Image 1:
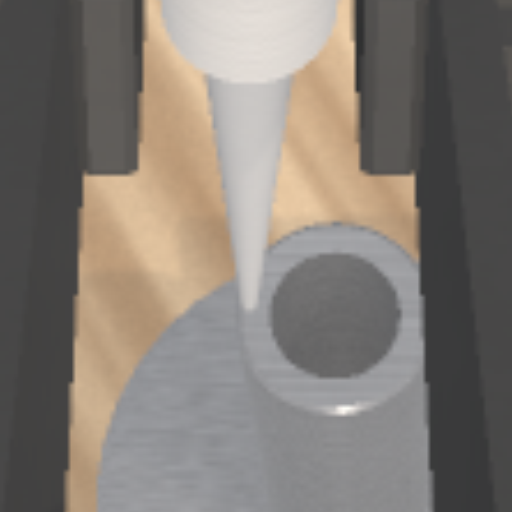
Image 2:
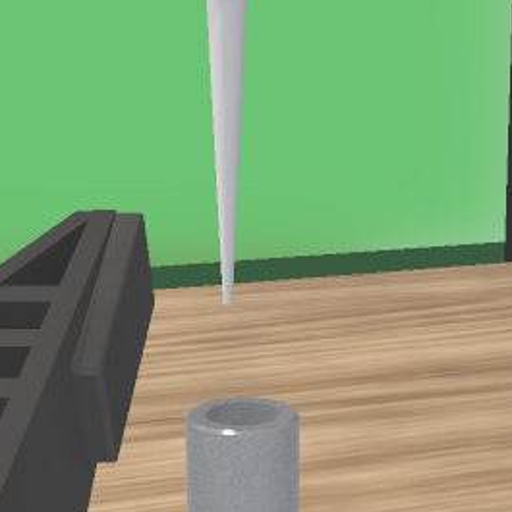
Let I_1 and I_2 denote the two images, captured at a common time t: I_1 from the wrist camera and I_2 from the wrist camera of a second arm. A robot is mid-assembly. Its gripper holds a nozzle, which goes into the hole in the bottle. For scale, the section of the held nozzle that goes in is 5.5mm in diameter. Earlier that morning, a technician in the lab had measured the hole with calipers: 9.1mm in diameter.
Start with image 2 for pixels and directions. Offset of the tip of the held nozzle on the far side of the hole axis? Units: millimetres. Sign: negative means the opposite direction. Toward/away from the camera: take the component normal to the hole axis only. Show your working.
Image 2: bottom at (227, 303), hole at (242, 413)
Image 1: bottom at (249, 302), hole at (335, 315)
Let g be the gap along the axis, d the offset away from image 2's camera, and s the offset to the right in image 2
s ≈ -1.7 mm
In image 2 it looks 13.6 mm out along the axis: 0.95 g + 0.31 d = 13.6
In image 1 it looks -5.5 mm across the axis (right is positive): -0.99 d - 0.17 s = -5.5
Solving: g = 12.4 mm, d = 5.8 mm
=> +5.8

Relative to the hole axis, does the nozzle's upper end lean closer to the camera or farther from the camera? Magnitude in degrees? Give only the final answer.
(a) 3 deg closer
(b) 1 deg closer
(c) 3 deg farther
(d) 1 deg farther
a
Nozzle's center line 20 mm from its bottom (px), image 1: (249, 191)
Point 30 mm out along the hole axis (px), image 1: (323, 163)
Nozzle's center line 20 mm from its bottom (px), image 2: (227, 144)
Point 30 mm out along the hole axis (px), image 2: (240, 170)
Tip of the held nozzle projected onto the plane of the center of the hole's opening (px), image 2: (228, 399)
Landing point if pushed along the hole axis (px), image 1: (258, 357)

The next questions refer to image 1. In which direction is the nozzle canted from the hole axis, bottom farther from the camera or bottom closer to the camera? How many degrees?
1 deg closer
